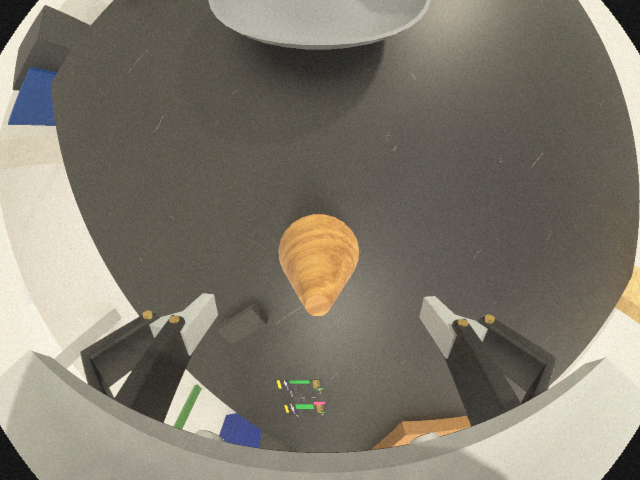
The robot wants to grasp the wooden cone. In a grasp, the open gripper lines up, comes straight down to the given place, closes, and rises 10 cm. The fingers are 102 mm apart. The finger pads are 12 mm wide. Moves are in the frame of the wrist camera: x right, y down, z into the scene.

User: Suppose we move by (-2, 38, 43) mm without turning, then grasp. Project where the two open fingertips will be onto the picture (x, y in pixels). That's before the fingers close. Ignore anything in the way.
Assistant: (243, 339) and (388, 341)

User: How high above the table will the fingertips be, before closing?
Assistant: 57 mm

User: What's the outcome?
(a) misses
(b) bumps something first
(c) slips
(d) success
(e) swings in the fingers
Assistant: a

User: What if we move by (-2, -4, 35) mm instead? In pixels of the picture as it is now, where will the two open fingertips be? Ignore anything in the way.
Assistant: (235, 285) and (396, 287)

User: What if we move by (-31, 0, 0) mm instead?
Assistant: (167, 299) and (361, 311)
